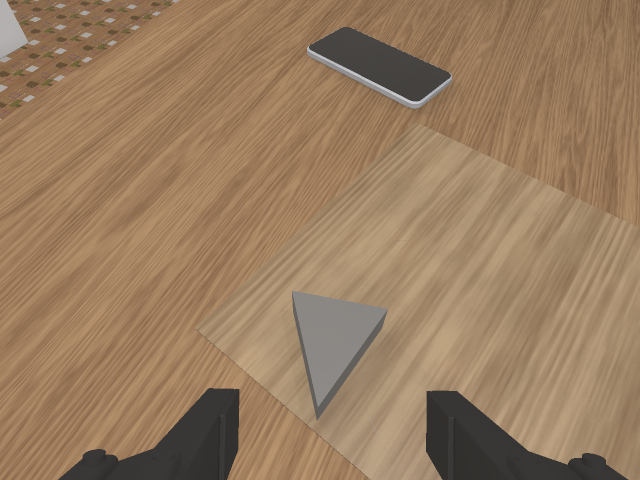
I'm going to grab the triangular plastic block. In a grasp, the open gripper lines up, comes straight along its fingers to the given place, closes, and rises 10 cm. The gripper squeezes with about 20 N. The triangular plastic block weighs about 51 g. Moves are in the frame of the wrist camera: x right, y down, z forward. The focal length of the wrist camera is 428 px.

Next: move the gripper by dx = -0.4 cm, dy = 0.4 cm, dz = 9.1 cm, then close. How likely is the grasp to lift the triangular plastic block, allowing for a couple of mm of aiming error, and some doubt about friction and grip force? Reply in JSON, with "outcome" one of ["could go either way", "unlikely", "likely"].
{"outcome": "unlikely"}

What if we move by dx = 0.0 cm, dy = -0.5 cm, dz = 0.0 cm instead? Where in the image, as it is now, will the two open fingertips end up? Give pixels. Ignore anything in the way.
(239, 404) and (426, 405)

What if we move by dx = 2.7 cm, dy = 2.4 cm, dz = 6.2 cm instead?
(317, 416) and (449, 417)

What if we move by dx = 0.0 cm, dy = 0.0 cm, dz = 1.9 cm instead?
(248, 399) and (414, 401)

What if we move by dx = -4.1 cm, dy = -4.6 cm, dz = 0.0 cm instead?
(123, 288) and (311, 291)

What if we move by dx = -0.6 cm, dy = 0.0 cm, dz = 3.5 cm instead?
(241, 385) and (393, 387)

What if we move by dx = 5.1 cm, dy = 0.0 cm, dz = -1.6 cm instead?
(391, 440) and (598, 441)
